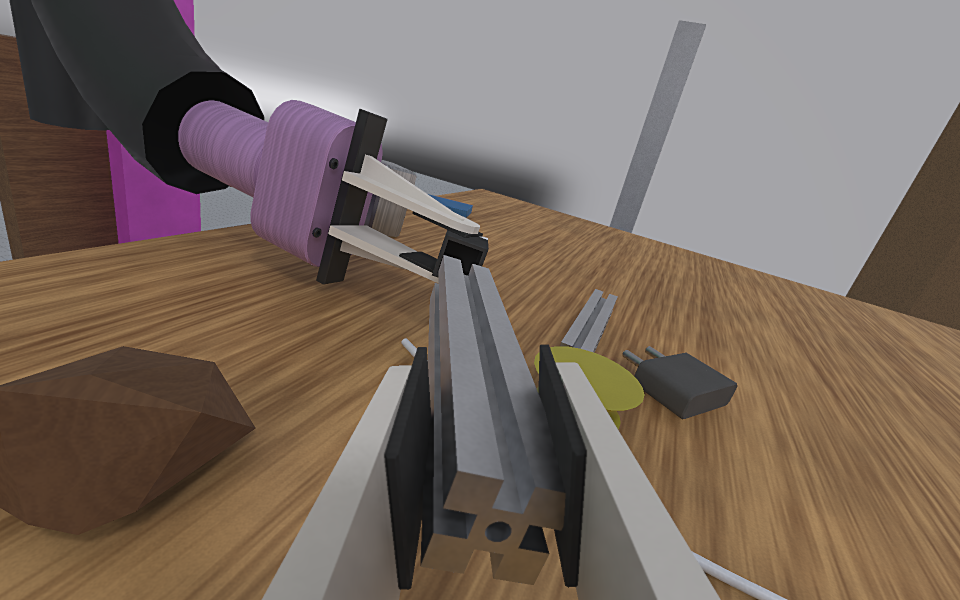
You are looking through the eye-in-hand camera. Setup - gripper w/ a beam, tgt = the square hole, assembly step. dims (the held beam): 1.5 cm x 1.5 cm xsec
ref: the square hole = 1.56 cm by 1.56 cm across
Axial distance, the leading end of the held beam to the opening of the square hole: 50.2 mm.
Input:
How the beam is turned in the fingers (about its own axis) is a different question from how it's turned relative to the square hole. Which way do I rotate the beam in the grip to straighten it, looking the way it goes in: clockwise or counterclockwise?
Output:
counterclockwise
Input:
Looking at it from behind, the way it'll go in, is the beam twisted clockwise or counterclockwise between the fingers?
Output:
clockwise
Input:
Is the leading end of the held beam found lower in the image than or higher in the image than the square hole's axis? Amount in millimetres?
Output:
Higher, 5.2 mm
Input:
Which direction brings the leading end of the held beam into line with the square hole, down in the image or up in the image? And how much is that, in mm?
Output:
Down, 5.2 mm
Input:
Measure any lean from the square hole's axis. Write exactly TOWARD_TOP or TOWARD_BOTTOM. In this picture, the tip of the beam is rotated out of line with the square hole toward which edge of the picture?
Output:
TOWARD_TOP
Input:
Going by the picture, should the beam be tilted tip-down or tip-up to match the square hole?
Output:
tip-down
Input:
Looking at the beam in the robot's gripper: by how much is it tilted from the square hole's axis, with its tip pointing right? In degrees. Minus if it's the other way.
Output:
-5.1
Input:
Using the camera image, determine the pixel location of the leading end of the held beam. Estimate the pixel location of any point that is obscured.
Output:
(459, 283)
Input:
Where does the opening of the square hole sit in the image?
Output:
(459, 262)
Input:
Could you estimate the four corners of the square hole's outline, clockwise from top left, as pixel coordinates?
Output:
(448, 239), (483, 251), (470, 284), (436, 273)
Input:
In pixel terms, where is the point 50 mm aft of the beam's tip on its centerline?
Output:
(470, 354)
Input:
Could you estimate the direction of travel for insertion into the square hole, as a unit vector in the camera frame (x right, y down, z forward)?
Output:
[0.00, -0.33, 0.94]
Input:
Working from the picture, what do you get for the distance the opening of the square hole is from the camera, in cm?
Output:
19.5 cm
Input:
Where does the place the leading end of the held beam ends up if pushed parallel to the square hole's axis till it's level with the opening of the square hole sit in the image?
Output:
(464, 250)
